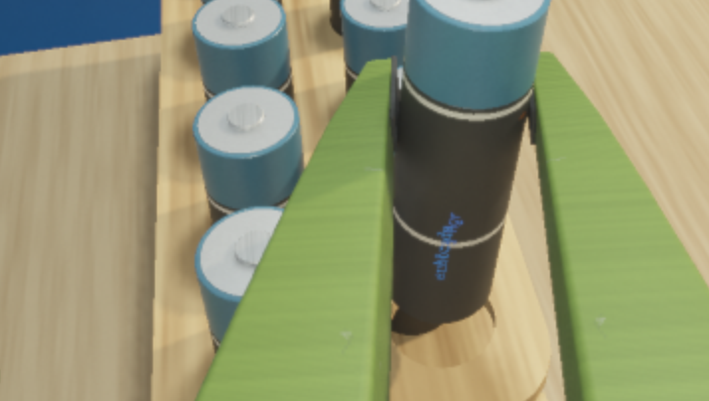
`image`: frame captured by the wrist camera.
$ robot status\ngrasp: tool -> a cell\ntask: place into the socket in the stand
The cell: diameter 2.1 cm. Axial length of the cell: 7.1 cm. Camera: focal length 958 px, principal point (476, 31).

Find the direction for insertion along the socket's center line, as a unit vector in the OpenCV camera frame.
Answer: [-0.04, 0.78, 0.62]
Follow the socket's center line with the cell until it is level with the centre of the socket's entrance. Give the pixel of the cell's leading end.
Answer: (437, 319)
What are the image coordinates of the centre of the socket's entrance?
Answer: (442, 319)
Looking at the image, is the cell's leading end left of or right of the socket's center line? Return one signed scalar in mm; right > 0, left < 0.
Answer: -0.9
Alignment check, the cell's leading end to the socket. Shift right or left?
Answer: Right
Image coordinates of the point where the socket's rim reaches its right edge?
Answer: (495, 320)
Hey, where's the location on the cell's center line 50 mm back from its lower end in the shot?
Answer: (466, 85)
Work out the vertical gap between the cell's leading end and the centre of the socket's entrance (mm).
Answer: 13.6 mm
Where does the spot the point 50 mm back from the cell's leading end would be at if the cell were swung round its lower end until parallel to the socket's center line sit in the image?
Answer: (441, 85)
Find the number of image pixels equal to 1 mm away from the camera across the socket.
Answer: 4.3
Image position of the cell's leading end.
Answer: (438, 278)
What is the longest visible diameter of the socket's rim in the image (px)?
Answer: 107 px
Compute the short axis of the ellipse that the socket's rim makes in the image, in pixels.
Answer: 91 px
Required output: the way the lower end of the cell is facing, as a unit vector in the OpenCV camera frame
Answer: [-0.12, 0.78, 0.62]
